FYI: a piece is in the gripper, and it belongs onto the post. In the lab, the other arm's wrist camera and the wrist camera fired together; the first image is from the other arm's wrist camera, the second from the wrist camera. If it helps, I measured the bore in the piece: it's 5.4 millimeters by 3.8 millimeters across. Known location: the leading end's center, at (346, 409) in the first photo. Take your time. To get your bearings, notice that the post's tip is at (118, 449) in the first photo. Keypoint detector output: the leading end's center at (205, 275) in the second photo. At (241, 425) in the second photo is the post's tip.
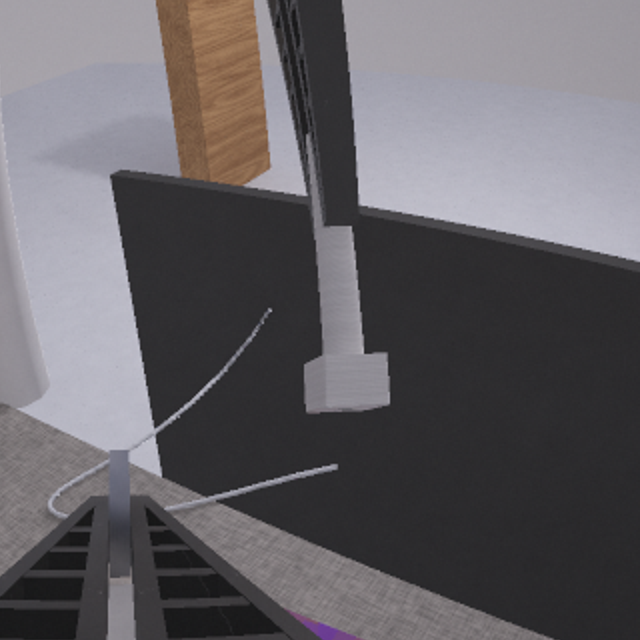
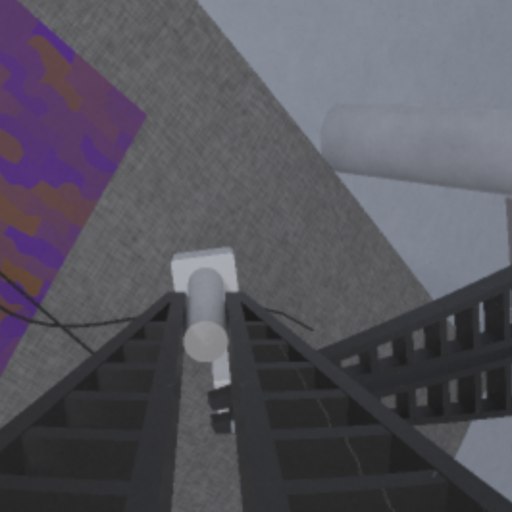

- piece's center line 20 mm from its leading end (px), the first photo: (339, 303)
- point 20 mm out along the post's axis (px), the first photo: (117, 335)
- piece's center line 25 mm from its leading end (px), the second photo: (205, 299)
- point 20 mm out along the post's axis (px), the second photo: (245, 458)
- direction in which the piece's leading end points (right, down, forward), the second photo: [-0.01, -0.02, 1.00]
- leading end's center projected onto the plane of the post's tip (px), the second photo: (205, 271)
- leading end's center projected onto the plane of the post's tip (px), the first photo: (348, 442)

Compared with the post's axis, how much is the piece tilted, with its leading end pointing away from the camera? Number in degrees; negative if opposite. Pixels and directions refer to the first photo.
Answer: 0

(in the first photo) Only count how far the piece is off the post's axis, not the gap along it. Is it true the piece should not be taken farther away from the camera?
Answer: Yes

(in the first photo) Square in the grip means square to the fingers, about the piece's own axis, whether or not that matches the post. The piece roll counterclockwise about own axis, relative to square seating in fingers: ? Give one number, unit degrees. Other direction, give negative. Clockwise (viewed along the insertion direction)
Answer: +7

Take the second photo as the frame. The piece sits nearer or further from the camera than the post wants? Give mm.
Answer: Nearer, 42 mm.
